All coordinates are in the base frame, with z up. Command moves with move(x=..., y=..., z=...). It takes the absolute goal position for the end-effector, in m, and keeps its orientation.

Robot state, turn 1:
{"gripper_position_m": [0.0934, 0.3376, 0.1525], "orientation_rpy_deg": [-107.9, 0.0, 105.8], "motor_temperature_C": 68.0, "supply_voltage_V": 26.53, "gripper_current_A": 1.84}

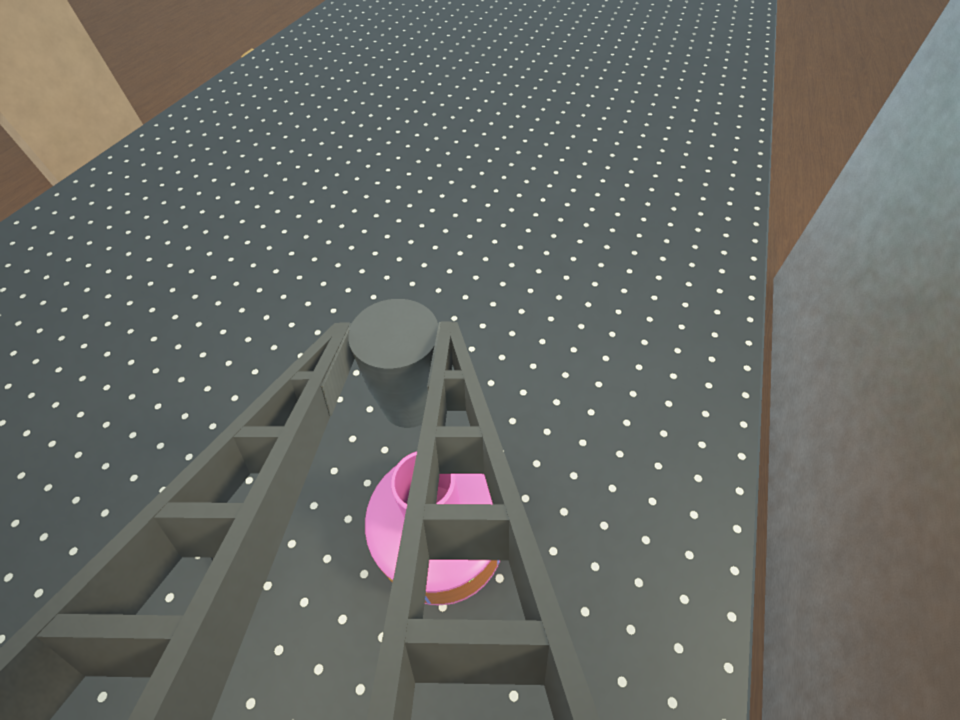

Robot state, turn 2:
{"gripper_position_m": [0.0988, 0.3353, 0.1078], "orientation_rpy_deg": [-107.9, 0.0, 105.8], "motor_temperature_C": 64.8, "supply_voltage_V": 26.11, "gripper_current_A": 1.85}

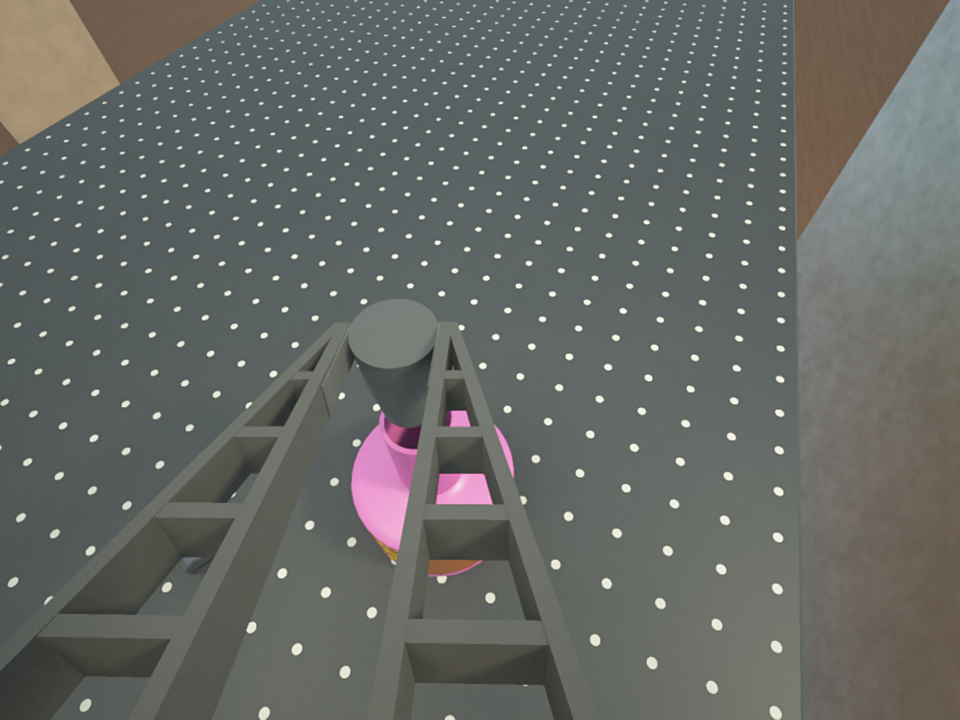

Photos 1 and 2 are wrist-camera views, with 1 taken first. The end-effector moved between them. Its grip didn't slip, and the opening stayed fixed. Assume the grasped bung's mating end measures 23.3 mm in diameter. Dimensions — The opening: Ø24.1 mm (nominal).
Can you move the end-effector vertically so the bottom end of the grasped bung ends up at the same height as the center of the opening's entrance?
move(x=0.0988, y=0.3353, z=0.0986)
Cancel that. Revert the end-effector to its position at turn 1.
move(x=0.0934, y=0.3376, z=0.1525)
